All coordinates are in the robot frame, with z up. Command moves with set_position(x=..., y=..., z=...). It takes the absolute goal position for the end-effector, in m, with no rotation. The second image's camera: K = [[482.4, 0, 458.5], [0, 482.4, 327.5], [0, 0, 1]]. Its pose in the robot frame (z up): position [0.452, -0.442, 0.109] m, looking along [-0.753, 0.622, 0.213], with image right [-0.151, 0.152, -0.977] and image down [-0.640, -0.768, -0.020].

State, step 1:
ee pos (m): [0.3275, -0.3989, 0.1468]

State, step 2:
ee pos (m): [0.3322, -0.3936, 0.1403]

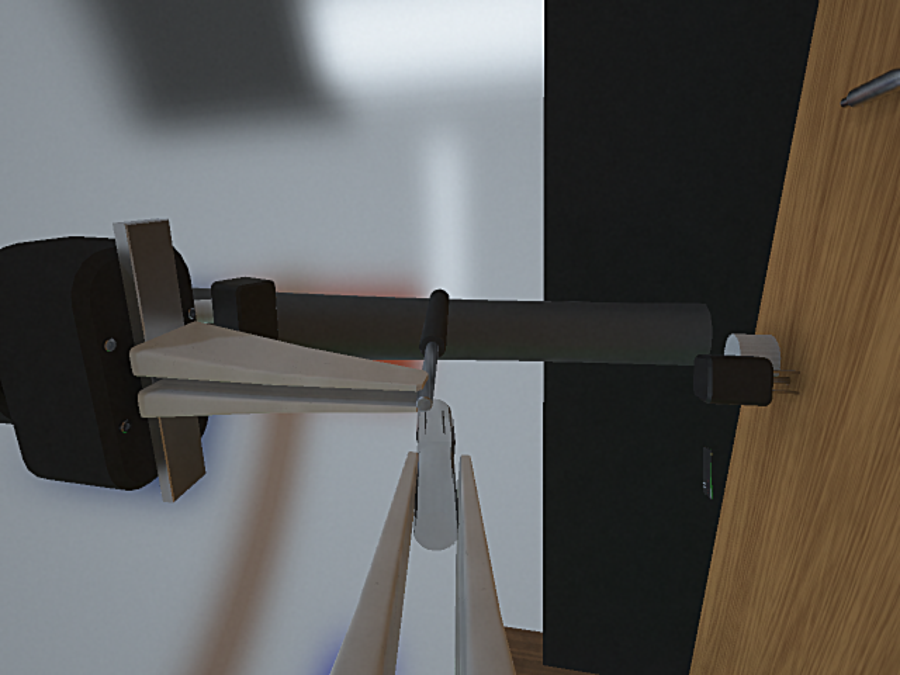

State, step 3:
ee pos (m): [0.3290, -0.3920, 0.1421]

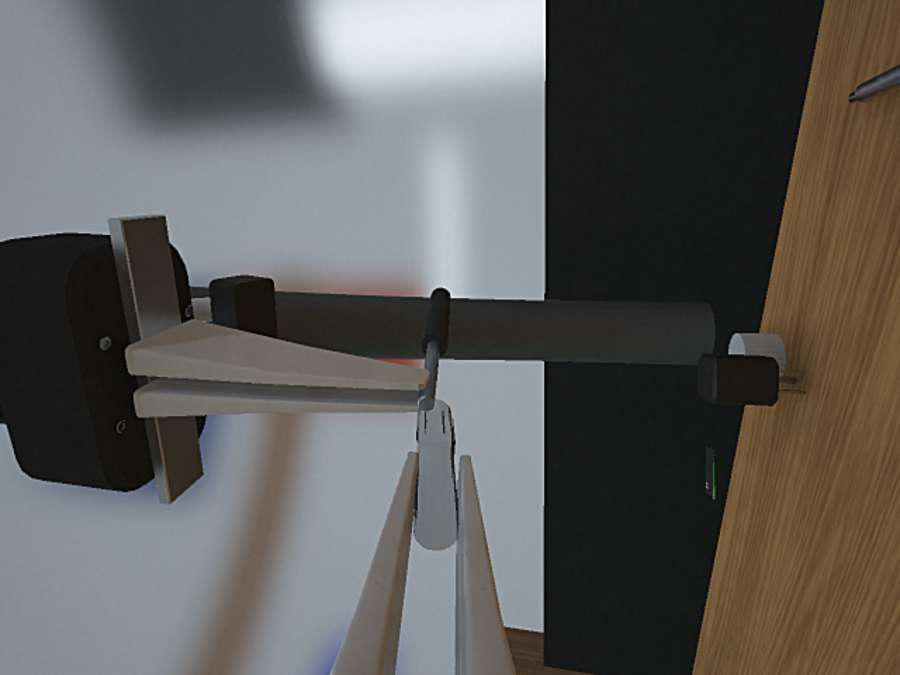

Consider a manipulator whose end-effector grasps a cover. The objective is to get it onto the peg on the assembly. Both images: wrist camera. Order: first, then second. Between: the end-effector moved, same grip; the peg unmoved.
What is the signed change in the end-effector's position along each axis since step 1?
[0.0015, 0.0069, -0.0047]
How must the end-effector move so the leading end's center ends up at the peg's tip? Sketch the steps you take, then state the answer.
Now at [0.3290, -0.3920, 0.1421]
Move by [-0.0021, 0.0051, 0.0045]
x: 0.3290 - 0.0021 = 0.3269
y: -0.3920 + 0.0051 = -0.3869
z: 0.1421 + 0.0045 = 0.1466
Answer: set_position(x=0.3269, y=-0.3869, z=0.1466)
